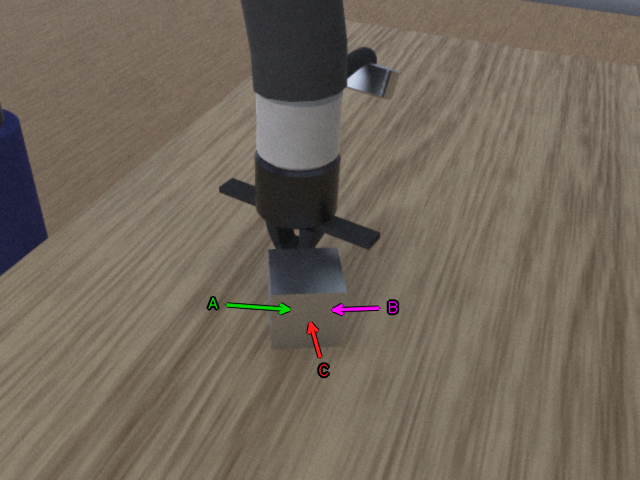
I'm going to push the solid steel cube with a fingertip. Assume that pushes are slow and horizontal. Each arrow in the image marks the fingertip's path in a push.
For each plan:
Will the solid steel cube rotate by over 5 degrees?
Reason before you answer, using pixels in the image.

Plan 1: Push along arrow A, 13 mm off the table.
Center of mass: (304, 297)
Path: (227, 304) to (288, 309)
The line of the push goes through the center of mass.
That leaves almost no lever to turn it.
Answer: No.
